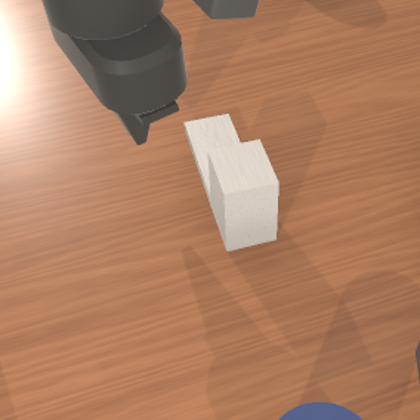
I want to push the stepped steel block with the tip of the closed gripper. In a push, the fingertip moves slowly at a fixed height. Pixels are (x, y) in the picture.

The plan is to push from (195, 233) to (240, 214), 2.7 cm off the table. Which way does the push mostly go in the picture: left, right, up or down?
right

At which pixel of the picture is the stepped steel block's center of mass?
(236, 185)

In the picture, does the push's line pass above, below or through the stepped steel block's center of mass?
Below it

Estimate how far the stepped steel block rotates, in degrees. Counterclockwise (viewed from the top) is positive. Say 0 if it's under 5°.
18
